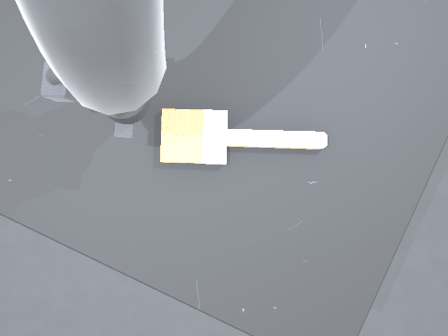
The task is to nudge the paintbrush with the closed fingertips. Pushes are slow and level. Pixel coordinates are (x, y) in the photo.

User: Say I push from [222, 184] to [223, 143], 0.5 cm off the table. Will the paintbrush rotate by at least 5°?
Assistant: No.
